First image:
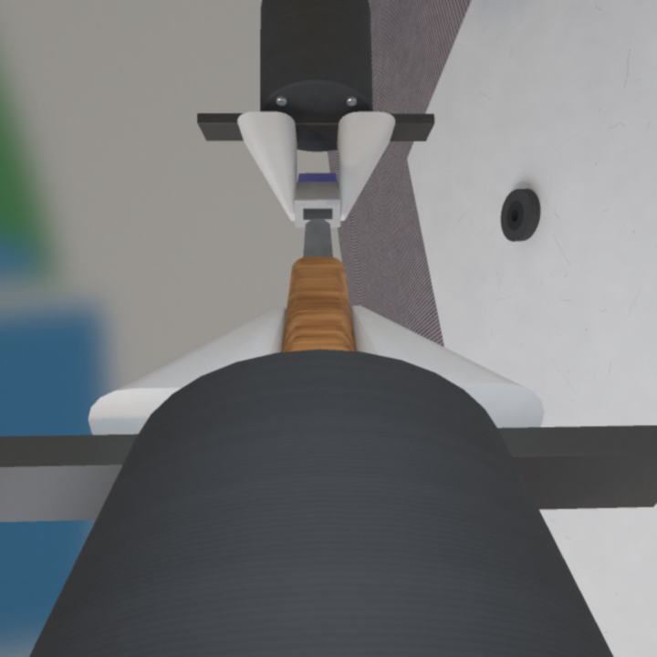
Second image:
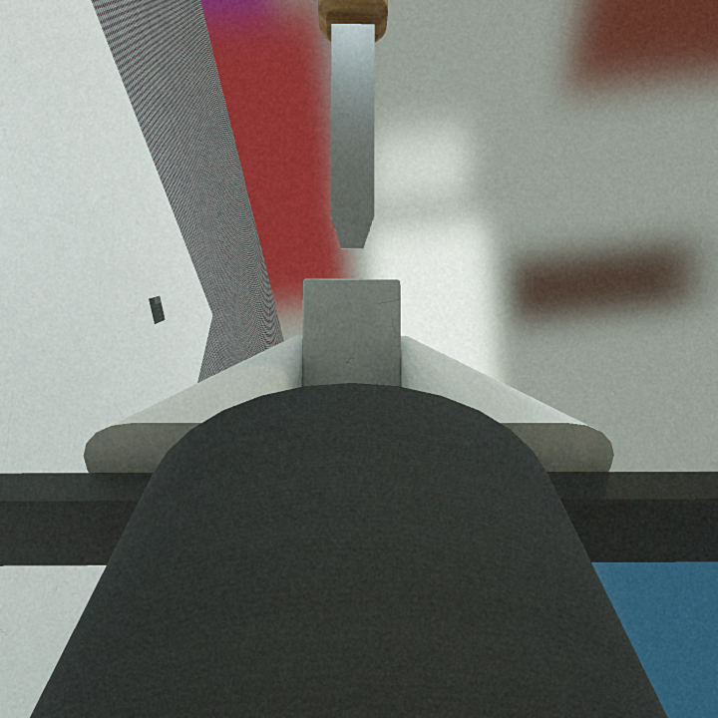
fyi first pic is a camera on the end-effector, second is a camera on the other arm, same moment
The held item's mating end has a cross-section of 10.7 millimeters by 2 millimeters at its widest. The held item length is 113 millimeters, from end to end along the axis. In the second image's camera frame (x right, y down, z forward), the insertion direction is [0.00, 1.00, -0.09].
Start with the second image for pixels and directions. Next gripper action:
It's lined up and straight, so slide it straight in.
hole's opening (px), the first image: x=317, y=214
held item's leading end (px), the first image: x=317, y=220
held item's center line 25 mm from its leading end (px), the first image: x=317, y=239
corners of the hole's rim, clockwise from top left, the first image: x=302, y=208, x=332, y=208, x=332, y=219, x=303, y=219
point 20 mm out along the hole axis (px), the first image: x=318, y=228
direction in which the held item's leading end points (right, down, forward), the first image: [-0.03, -0.55, 0.83]
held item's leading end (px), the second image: x=352, y=248
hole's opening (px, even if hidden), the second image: x=351, y=286
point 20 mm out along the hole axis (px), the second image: x=352, y=206
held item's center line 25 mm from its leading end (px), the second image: x=352, y=150
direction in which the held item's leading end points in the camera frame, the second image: [0.00, 1.00, -0.08]
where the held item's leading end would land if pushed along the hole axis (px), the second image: x=352, y=286
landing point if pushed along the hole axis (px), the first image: x=317, y=213

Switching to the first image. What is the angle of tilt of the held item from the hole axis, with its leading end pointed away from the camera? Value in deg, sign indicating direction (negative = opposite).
0.4

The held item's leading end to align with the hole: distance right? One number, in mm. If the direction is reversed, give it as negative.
0.1
